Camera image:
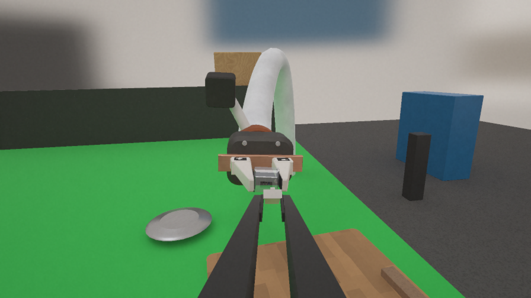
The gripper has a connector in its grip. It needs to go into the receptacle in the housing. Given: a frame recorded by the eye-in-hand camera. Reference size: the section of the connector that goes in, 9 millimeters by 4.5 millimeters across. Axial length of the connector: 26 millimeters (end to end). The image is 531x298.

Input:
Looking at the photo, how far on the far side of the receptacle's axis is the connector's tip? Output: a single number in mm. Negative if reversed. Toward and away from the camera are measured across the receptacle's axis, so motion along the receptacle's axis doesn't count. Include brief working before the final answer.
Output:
Leading end at (271, 200), receptacle at (266, 184)
Gap along the axis ≈ 24.2 mm
Pushed straight in, it lands at (271, 188)
Its miss has a component of 3.1 px farther from the camera
Scale that way ≈ 1.28 px/mm
Offset = 3.1 / 1.28 = 2.4 mm
=> 2.4

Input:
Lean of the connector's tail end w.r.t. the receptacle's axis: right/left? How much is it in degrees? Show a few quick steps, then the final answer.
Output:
Leading end at (271, 200)
20 mm back along its center line: (272, 195)
If it were straight, that would be at (271, 213)
The difference has a component of 0.0 px right
At about 1.71 px/mm, that's 0.0 / 1.71 = 0.0 mm
Its tail end leans asin(0.0 / 20) = 0° that way
=> 0 degrees

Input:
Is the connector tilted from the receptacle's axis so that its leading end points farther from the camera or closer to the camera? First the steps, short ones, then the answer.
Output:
Leading end at (271, 200)
20 mm back along its center line: (272, 195)
If it were straight, that would be at (271, 213)
The difference has a component of 16.1 px closer to the camera
At about 1.62 px/mm, that's 16.1 / 1.62 = 9.9 mm
Its tail end leans asin(9.9 / 20) = 30° that way, so its leading end points farther from the camera
=> farther

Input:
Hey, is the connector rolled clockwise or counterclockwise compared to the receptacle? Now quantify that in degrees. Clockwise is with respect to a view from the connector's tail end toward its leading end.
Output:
counterclockwise, 2 degrees

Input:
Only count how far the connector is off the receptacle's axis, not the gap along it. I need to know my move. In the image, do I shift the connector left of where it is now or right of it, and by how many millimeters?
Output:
Left of it, 4.3 mm

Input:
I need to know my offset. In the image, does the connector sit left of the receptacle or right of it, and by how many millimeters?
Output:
Right of it, 4.3 mm
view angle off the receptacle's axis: 19 degrees
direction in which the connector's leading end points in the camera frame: [-0.02, 0.34, 0.94]
